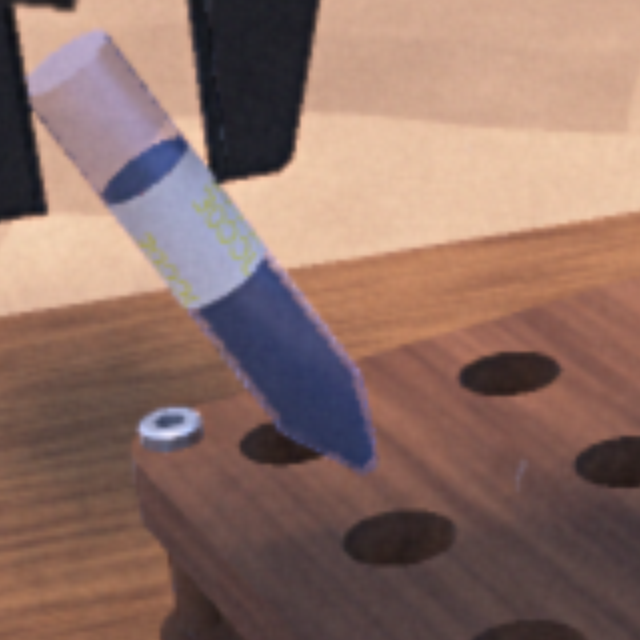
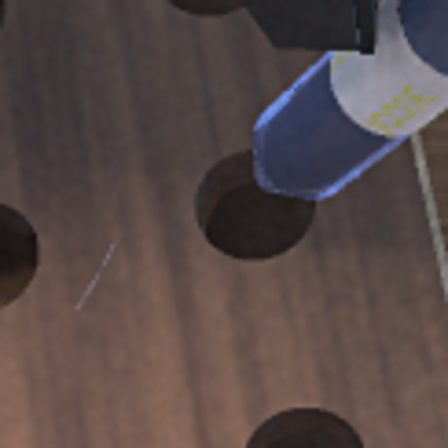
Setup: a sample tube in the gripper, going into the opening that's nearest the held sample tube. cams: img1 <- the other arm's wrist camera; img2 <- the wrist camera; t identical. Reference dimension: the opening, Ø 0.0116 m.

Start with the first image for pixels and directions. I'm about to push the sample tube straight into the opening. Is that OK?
Not yet. Tilt the sample tube's tail end 27° to the right and 4° away from the viewer, pivoting on its leading end. Move the sample tube 2.1 mm to the right. Then slide it straight in.
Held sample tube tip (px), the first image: [369, 465]
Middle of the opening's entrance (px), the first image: [399, 537]
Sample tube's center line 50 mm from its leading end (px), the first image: [69, 71]
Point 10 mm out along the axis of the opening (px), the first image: [389, 447]
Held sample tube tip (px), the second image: [268, 178]
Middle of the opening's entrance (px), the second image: [255, 204]
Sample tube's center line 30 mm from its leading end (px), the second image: [409, 59]
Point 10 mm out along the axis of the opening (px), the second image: [244, 163]
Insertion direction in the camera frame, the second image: [-0.01, 0.36, 0.93]
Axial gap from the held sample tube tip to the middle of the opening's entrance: 8.1 mm
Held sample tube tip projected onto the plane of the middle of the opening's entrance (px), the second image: [276, 211]
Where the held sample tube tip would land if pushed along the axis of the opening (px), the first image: [378, 538]
